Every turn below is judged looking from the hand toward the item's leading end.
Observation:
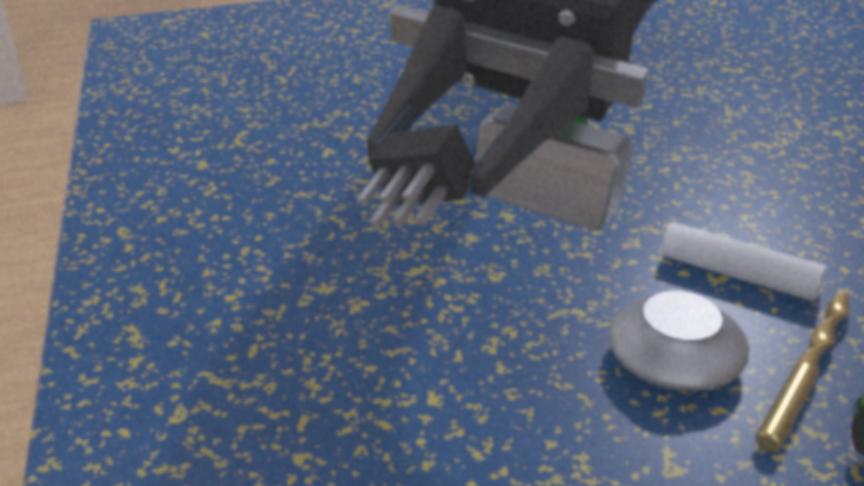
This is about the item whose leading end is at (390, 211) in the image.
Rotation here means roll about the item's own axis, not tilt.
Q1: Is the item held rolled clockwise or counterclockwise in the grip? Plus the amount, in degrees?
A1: clockwise, 26°
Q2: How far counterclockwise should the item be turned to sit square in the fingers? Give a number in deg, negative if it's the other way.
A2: 26
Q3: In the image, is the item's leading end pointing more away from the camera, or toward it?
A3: toward
